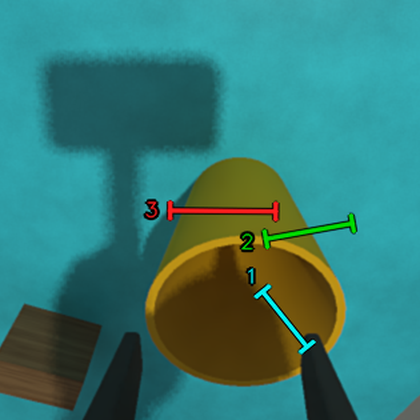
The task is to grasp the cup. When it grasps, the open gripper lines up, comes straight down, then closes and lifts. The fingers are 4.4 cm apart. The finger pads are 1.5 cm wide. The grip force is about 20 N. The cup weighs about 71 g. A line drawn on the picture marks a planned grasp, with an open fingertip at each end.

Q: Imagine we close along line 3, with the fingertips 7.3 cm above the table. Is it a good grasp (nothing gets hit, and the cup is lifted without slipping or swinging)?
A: No.
